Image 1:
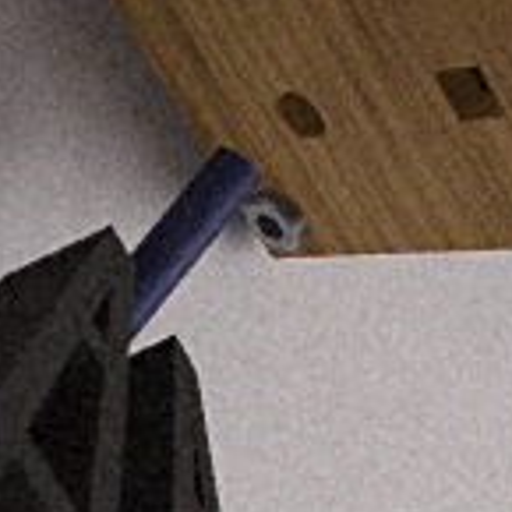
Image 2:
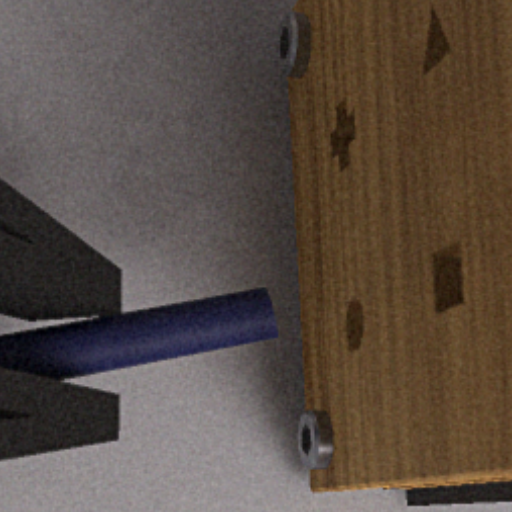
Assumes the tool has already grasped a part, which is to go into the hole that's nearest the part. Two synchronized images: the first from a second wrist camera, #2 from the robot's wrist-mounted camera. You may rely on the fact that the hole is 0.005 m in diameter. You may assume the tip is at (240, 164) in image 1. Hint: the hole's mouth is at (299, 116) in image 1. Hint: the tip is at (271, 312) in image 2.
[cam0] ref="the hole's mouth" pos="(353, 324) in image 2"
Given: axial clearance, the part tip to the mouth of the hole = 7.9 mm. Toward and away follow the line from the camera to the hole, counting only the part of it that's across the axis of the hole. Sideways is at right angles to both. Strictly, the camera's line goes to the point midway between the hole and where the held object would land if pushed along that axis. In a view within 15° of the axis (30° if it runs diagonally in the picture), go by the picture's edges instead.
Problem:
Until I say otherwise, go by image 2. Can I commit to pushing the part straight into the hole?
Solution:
Not yet. Tilt the part's rear end 14 deg toward the top of the picture and 11 deg to the near side, pivoting on its tip. Move the part 0.7 mm toward the bottom of the picture. Then guide it straight in.
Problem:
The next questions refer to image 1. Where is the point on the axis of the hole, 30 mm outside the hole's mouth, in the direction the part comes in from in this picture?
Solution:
(79, 344)
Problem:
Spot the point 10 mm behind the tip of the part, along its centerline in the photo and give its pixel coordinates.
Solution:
(166, 253)
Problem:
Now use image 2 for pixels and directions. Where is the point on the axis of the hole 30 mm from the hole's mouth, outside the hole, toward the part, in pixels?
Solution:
(1, 306)
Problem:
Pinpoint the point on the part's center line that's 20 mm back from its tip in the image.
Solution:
(40, 356)
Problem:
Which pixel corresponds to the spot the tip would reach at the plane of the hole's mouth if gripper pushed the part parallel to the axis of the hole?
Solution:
(351, 317)
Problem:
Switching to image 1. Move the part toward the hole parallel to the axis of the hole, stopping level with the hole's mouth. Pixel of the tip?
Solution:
(292, 110)
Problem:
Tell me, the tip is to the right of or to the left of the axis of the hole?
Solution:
Left
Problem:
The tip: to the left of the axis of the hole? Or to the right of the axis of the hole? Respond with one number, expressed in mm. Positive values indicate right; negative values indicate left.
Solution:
-0.8
